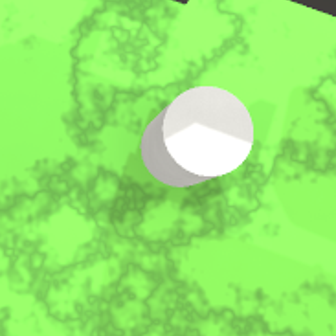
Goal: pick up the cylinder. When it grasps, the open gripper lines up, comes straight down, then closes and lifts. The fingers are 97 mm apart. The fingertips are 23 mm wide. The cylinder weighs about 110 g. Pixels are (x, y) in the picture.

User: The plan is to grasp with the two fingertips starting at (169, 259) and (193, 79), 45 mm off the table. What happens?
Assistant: It's held firmly, and lifts cleanly.
